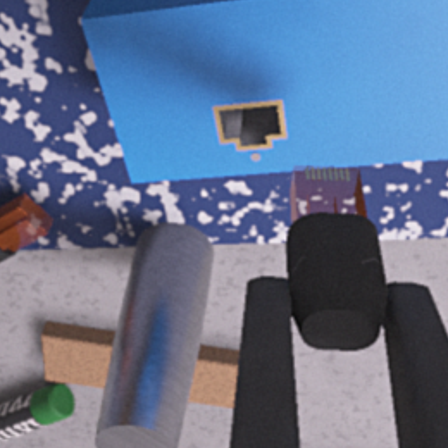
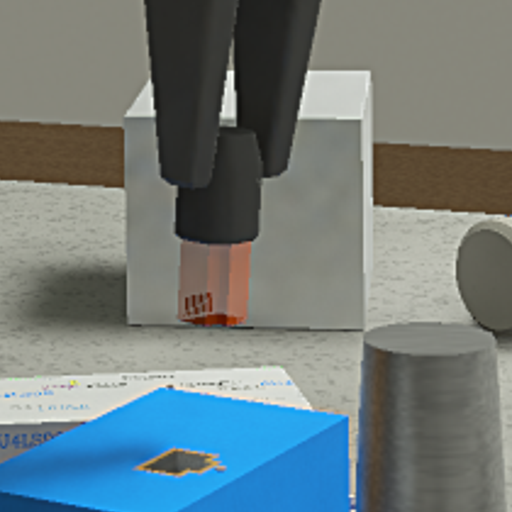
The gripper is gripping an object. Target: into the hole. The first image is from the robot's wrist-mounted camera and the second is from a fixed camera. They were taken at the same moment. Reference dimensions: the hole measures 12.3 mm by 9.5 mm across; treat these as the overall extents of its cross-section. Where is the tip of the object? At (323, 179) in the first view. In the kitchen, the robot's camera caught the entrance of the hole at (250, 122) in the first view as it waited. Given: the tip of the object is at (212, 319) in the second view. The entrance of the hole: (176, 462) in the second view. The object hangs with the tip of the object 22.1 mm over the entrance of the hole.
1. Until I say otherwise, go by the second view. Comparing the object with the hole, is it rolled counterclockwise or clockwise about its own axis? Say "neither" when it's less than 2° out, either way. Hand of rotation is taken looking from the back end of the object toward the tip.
clockwise
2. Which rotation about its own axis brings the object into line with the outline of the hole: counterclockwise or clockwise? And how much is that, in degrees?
counterclockwise, 11°
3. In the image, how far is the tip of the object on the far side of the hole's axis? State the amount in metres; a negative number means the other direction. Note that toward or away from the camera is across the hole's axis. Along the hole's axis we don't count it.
0.0134
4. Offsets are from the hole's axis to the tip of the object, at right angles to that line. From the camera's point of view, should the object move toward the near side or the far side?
Toward the near side.
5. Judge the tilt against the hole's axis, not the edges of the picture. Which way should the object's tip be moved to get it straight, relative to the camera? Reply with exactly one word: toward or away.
away
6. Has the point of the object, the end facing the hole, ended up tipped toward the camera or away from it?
Toward the camera
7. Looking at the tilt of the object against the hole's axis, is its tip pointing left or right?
left
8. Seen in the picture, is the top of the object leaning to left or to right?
right
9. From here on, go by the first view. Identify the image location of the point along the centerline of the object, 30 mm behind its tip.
(338, 308)
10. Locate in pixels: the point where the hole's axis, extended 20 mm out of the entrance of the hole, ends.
(243, 182)
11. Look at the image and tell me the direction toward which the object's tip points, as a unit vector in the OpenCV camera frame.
[0.04, -0.71, 0.70]
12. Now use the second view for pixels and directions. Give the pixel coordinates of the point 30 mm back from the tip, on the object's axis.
(220, 154)
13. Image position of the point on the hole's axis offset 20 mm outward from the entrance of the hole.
(175, 350)
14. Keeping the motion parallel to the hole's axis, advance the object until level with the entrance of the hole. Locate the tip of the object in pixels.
(214, 440)
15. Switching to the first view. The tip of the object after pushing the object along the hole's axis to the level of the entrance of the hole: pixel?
(322, 112)
